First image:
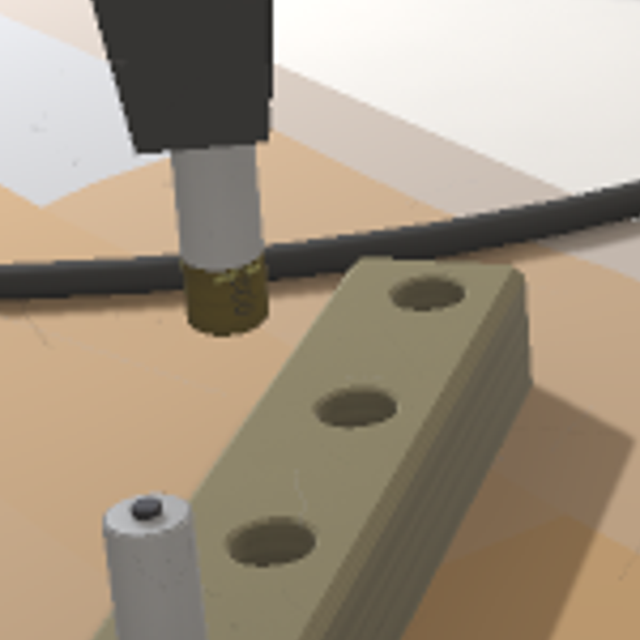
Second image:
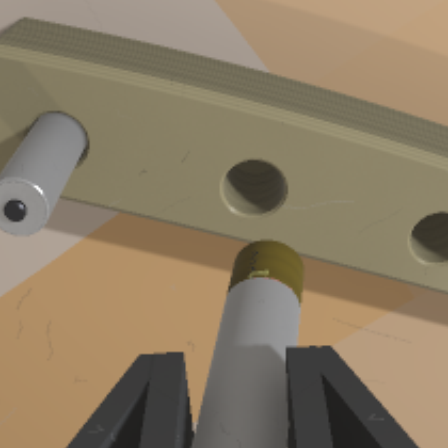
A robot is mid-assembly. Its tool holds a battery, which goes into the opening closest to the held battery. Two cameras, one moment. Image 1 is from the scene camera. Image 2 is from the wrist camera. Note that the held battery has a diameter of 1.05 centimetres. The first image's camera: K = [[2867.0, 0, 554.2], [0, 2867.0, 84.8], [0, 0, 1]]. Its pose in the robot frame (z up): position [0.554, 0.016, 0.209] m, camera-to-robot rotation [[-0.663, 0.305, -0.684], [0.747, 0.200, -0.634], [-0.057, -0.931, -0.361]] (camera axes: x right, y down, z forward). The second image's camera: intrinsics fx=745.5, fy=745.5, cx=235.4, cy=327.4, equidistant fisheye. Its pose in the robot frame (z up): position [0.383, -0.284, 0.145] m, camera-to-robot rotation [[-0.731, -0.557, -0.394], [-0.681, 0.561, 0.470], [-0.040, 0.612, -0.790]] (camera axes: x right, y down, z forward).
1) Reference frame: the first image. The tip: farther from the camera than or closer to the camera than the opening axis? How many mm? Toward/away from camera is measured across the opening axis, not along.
3 mm farther
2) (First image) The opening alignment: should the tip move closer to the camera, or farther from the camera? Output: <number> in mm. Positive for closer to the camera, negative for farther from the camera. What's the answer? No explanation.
3
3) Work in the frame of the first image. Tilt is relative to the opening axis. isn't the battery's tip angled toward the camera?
no
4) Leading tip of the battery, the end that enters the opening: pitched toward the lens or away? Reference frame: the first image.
Away
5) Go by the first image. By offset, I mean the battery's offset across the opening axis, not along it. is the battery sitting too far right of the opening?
no
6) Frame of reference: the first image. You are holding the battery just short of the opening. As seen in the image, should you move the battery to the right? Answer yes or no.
Yes
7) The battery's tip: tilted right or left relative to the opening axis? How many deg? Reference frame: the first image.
0.7° left
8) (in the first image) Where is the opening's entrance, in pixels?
x=272, y=541
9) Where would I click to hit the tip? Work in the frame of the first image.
x=228, y=317
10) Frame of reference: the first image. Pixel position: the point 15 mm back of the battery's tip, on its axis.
x=218, y=213
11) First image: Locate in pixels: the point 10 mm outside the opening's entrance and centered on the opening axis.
x=264, y=473
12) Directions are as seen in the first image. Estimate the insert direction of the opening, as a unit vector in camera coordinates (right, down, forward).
[0.06, 0.93, 0.36]
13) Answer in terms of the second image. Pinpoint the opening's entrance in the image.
x=253, y=189
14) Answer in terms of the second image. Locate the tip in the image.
x=269, y=268
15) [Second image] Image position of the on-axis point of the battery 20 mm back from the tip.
x=254, y=357
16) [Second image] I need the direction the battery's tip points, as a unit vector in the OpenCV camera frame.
[0.13, -0.63, 0.77]
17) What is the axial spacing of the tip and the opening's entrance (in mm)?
31
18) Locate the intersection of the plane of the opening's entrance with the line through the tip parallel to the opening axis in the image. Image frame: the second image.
x=269, y=175
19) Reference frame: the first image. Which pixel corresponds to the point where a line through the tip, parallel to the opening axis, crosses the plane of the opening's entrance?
x=251, y=531
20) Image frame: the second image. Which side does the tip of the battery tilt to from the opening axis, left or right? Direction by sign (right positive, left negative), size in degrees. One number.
5.0
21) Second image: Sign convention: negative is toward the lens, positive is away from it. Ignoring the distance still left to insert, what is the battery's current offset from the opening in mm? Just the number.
-3
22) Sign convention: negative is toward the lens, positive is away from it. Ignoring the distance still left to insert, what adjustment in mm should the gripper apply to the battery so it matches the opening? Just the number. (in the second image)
3
